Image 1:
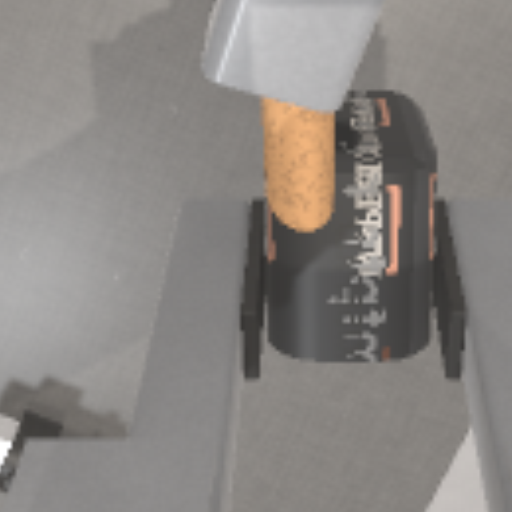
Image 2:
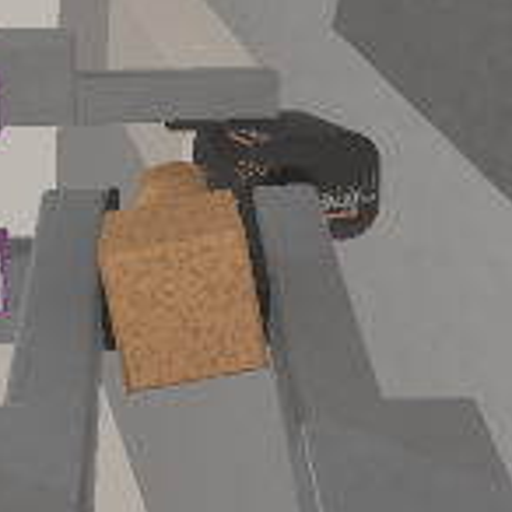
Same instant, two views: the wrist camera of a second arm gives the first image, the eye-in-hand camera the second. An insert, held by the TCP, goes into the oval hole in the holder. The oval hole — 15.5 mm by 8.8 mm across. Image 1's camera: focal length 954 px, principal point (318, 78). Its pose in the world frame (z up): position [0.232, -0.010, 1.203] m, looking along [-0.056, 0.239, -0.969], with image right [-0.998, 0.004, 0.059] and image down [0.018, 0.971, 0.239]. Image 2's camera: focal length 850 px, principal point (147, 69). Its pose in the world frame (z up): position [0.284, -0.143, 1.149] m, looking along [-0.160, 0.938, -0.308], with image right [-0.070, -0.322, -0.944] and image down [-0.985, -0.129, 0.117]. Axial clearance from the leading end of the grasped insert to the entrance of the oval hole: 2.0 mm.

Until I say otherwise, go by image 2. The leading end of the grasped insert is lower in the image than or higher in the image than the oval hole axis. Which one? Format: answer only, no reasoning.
Higher

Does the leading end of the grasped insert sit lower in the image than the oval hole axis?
No

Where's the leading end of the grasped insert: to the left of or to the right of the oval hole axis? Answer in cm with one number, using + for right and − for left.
-3.1

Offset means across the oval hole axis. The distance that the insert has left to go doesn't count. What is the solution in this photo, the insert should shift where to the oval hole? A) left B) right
B

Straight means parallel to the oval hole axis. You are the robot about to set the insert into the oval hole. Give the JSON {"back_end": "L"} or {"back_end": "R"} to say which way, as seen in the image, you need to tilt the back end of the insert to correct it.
{"back_end": "R"}

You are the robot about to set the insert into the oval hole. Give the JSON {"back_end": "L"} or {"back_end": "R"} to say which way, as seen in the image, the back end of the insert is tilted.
{"back_end": "L"}

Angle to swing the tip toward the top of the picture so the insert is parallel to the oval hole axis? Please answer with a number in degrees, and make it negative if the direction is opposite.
0

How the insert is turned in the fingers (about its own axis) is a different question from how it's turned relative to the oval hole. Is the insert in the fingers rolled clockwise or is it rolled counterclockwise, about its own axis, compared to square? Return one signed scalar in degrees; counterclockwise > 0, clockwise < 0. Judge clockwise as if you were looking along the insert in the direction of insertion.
10

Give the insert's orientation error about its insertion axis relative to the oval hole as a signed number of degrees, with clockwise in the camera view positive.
-10°

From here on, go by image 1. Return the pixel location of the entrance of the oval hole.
(334, 132)

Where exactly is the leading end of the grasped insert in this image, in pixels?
(299, 197)

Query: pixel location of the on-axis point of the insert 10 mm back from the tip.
(298, 135)

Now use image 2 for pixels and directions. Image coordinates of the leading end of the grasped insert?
(171, 179)

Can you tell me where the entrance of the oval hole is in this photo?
(290, 185)

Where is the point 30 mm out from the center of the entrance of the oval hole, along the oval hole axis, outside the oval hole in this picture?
(354, 223)

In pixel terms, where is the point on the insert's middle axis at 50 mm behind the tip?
(179, 257)

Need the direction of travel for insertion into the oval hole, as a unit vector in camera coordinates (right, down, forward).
[-0.28, -0.13, 0.95]

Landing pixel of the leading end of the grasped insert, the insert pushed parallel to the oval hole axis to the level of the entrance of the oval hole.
(168, 176)

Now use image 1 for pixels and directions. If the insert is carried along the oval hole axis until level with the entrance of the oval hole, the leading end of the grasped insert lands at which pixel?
(299, 212)
